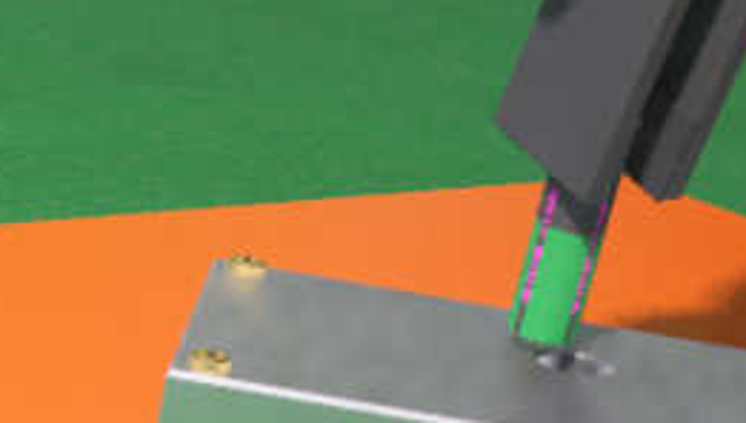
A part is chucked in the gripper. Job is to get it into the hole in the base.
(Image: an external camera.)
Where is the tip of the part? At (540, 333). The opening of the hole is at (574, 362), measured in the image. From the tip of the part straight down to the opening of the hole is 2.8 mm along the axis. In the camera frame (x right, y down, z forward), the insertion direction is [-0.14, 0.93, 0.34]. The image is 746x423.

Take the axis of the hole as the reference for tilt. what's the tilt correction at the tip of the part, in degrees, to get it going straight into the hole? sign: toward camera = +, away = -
+5°

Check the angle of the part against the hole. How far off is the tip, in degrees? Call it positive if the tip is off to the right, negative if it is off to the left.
-4°

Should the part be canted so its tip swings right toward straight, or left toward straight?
Right
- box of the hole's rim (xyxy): [537, 351, 610, 374]
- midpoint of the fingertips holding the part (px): (584, 163)
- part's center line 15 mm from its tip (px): (566, 239)
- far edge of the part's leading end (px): (543, 322)
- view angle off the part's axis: 71 degrees
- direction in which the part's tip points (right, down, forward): [-0.20, 0.88, 0.42]
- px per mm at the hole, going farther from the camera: 1.7
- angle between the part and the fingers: 10 degrees
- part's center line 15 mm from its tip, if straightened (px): (559, 235)
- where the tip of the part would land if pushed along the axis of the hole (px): (537, 351)
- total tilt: 7 degrees
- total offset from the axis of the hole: 6.3 mm
